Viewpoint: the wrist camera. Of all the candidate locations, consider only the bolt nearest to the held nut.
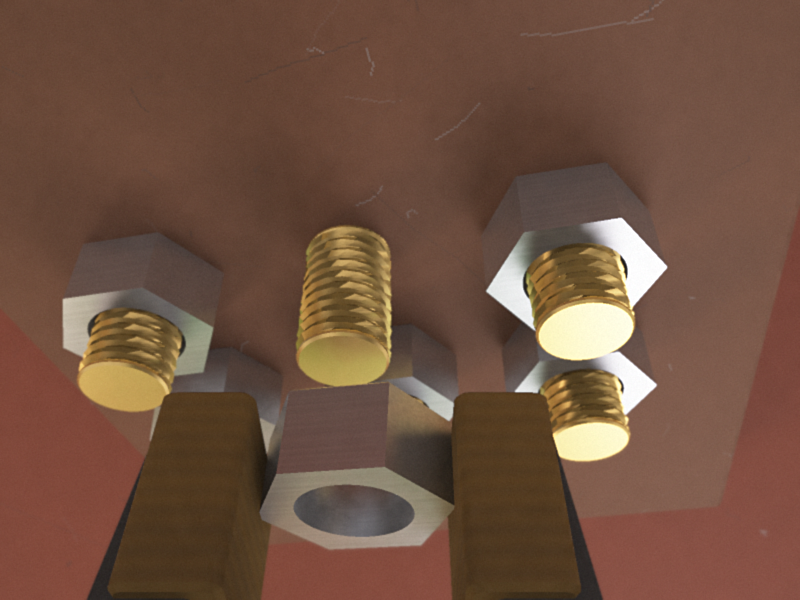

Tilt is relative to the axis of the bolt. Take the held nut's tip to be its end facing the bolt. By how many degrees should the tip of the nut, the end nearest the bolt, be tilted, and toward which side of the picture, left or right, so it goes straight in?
2° to the left

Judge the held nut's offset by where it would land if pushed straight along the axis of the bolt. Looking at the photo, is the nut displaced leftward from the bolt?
No

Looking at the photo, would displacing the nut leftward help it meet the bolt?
Yes
